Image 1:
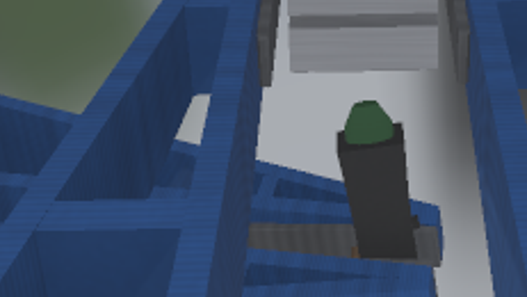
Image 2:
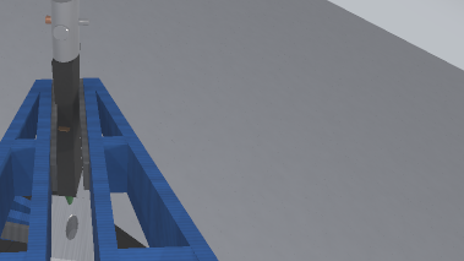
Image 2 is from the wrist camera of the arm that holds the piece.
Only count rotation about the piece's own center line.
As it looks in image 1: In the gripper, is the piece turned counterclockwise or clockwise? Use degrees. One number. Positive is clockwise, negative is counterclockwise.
-11.9
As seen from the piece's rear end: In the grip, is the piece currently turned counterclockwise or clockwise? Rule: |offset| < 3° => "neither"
clockwise
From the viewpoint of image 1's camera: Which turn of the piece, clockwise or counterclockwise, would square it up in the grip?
clockwise
